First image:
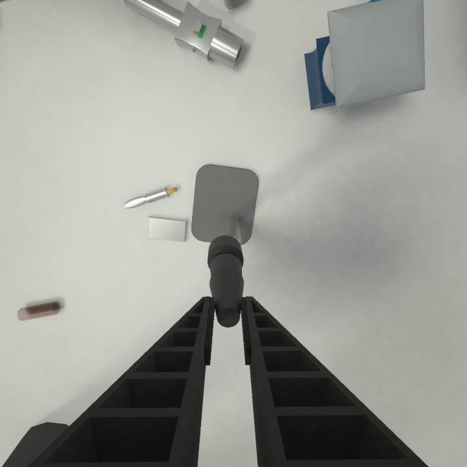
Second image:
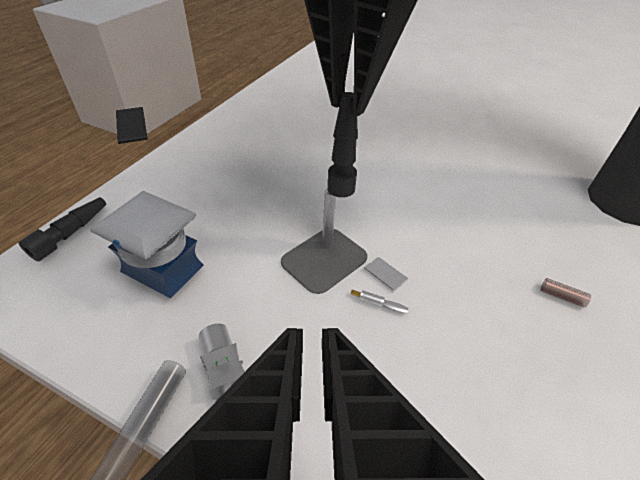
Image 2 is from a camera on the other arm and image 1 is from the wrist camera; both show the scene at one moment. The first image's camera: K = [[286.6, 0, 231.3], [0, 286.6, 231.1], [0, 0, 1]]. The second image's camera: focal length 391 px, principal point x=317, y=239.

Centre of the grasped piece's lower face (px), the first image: x=225, y=251
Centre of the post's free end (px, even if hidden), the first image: x=234, y=243
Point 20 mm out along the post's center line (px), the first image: x=235, y=254
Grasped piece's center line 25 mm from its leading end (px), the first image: x=225, y=267
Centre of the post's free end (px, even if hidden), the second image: x=330, y=189
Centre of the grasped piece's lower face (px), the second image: x=341, y=189
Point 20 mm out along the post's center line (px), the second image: x=332, y=167
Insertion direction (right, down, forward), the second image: [-0.03, 0.70, 0.71]
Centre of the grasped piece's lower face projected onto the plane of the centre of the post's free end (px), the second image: x=341, y=189
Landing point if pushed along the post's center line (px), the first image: x=225, y=250
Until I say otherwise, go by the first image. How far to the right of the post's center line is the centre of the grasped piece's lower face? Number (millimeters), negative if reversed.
-6.2
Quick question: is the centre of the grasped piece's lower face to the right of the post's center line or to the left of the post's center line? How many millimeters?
Left, 6.2 mm
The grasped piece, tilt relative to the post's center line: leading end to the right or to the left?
Left
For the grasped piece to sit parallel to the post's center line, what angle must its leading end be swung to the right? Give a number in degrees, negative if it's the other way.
2
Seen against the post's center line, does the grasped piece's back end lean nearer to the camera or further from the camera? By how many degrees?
Further, 1°
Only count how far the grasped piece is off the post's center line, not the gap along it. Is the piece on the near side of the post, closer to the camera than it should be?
No
